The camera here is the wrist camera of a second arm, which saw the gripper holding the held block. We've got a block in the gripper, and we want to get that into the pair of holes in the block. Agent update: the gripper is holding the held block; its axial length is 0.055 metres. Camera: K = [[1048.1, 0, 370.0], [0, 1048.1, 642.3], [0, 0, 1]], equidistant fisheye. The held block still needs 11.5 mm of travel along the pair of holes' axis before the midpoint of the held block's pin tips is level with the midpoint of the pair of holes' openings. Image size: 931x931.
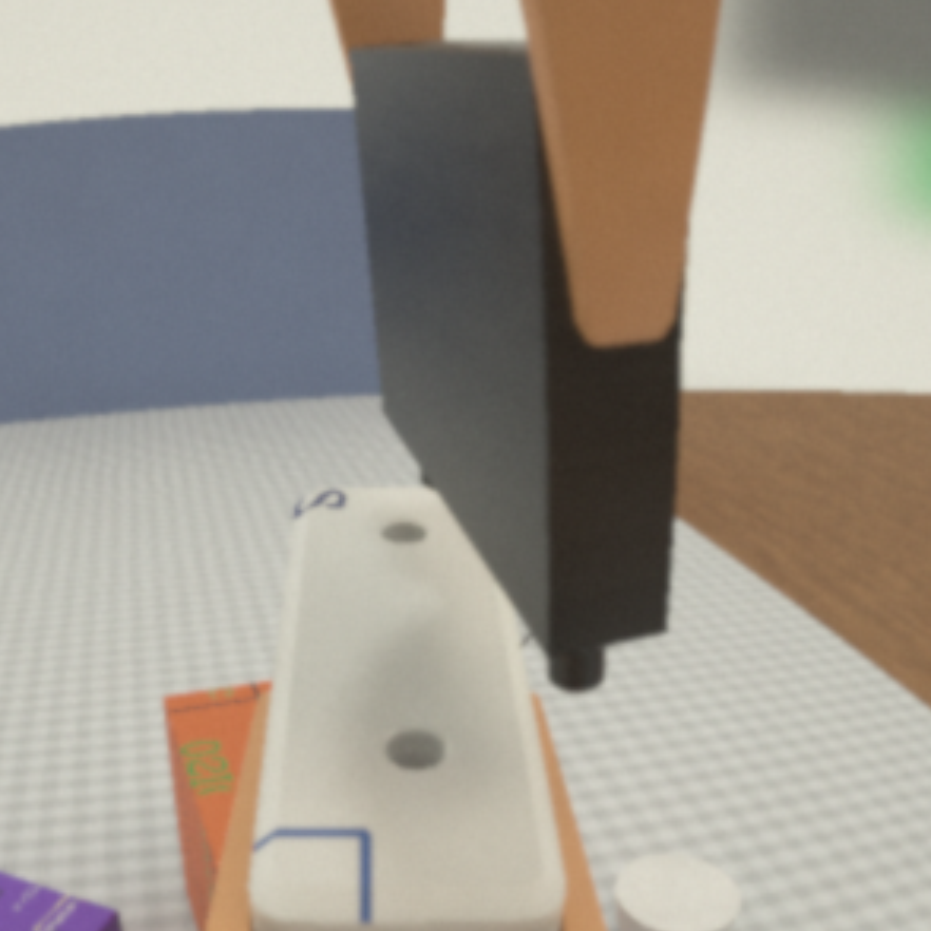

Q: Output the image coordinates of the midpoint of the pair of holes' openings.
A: (409, 622)
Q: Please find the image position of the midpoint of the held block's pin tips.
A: (498, 566)
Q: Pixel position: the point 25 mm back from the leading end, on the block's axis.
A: (489, 345)
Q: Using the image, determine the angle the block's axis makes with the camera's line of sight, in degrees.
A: 60
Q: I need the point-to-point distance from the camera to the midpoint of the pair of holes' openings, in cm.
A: 12.4 cm
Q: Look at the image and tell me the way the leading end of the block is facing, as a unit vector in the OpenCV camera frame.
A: [0.09, 0.83, 0.55]
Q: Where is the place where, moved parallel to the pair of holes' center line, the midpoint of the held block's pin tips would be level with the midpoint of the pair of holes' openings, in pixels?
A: (491, 652)
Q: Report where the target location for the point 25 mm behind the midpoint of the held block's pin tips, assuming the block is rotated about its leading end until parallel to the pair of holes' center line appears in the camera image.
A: (513, 347)
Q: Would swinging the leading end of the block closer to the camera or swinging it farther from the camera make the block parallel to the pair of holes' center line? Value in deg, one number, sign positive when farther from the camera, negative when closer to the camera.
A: 1
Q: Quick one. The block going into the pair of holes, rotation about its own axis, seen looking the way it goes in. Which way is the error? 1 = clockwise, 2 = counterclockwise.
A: 2
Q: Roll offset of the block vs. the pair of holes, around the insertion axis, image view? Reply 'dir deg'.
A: ccw 13
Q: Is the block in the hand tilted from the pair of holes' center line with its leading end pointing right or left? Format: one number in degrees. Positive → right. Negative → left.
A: 5
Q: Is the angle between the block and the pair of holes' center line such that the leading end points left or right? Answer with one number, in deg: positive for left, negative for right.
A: -5
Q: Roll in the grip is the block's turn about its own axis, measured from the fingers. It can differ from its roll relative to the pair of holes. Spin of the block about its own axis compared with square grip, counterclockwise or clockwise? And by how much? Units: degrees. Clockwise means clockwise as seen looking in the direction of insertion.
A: 0 degrees
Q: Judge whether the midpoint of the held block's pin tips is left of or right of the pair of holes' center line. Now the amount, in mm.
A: 9.8 mm right
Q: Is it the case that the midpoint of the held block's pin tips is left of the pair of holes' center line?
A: no
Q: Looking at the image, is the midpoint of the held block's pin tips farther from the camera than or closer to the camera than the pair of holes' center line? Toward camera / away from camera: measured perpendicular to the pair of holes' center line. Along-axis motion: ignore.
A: closer
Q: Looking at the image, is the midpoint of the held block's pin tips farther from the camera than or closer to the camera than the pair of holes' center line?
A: closer
